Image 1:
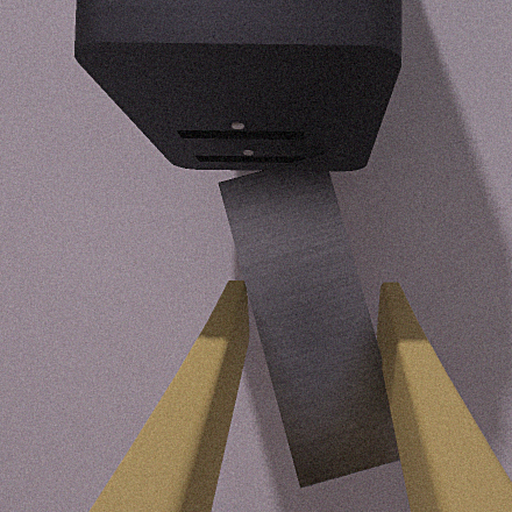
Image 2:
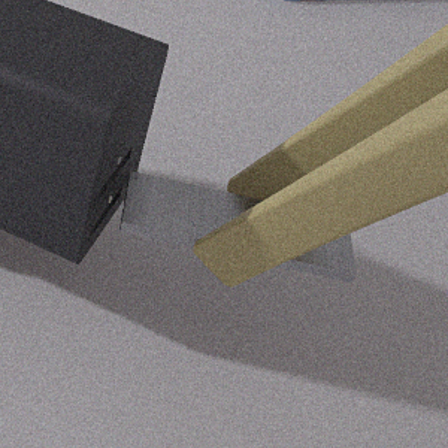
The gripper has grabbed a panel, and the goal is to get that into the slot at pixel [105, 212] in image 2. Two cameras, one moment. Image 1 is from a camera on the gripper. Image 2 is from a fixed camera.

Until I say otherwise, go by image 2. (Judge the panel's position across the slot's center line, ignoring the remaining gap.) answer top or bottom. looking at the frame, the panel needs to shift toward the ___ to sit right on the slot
bottom
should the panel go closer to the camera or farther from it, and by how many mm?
closer to the camera, 1.5 mm
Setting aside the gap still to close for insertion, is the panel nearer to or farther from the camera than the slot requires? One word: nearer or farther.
farther
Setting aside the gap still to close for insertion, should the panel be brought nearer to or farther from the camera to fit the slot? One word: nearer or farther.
nearer
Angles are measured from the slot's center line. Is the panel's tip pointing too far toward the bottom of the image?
Yes
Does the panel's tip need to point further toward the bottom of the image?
No
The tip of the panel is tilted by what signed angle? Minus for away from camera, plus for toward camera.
+12°
